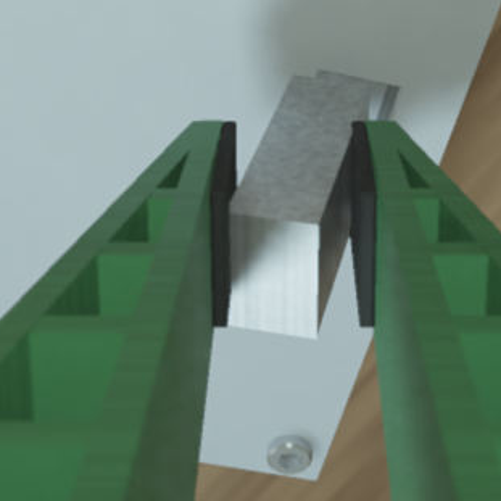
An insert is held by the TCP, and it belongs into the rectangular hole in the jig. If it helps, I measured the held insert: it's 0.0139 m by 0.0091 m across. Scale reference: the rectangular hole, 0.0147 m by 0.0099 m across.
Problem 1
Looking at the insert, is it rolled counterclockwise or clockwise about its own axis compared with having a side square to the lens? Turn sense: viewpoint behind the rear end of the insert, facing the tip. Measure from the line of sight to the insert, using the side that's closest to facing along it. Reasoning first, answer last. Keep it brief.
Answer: Across its tip, its midline runs from (292, 126) to (368, 135)
Square to the camera, that would run from (294, 116) to (365, 145)
So it's rolled about 17° counterclockwise
Answer: Counterclockwise
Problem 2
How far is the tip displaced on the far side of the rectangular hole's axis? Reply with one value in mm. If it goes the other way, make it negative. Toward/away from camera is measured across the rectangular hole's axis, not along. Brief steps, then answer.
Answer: Tip at (330, 131), rectangular hole at (343, 130)
Gap along the axis ≈ 4.2 mm
Pushed straight in, it lands at (328, 111)
Its miss has a component of 19.9 px closer to the camera
Scale that way ≈ 6.82 px/mm
Offset = 19.9 / 6.82 = 2.9 mm
Answer: -2.9
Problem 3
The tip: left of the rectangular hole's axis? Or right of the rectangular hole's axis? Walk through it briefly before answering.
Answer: Tip at (330, 131), rectangular hole at (343, 130)
Gap along the axis ≈ 4.2 mm
Pushed straight in, it lands at (328, 111)
Its miss has a component of 13.7 px left
Scale that way ≈ 8.26 px/mm
Offset = 13.7 / 8.26 = 1.7 mm
Answer: Left
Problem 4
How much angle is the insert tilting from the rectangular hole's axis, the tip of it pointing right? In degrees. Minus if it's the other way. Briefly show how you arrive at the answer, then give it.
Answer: Tip at (330, 131)
20 mm back along its center line: (291, 228)
If it were straight, that would be at (336, 241)
The difference has a component of 44.7 px left
At about 9.63 px/mm, that's 44.7 / 9.63 = 4.6 mm
Its rear end leans asin(4.6 / 20) = 13° that way, so its tip points right
Answer: +13
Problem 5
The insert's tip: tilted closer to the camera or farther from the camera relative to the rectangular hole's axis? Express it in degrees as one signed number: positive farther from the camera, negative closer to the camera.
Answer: +5
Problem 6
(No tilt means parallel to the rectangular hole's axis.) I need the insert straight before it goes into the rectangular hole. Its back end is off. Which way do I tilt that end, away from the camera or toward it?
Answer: Away from the camera.
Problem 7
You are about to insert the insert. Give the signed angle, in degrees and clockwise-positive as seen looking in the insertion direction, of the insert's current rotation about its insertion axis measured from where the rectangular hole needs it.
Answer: -14°
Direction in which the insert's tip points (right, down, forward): [0.22, -0.46, 0.86]
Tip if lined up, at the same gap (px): (345, 150)
